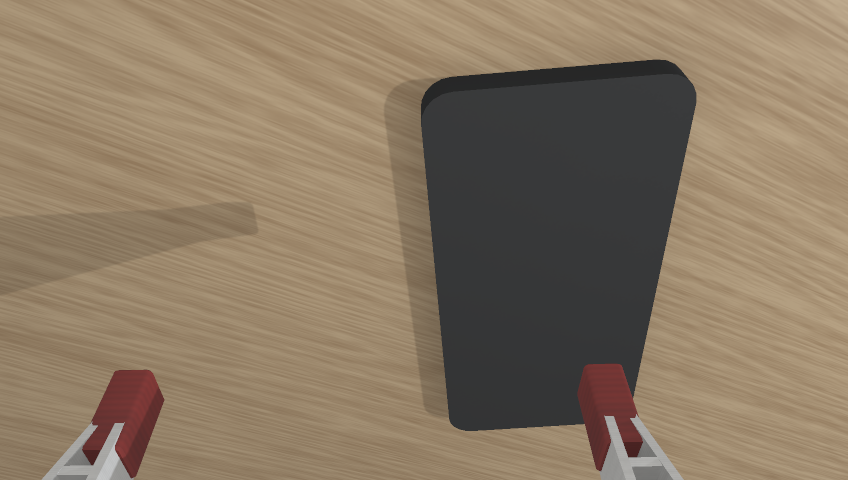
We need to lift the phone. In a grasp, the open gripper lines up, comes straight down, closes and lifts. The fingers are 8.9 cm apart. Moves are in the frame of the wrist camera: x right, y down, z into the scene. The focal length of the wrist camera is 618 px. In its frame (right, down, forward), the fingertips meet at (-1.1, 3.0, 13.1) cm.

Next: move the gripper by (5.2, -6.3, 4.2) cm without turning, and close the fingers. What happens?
It's held firmly, and lifts cleanly.

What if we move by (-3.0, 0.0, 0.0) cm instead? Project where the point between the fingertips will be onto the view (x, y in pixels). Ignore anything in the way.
(231, 382)

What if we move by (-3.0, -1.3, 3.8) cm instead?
(272, 302)
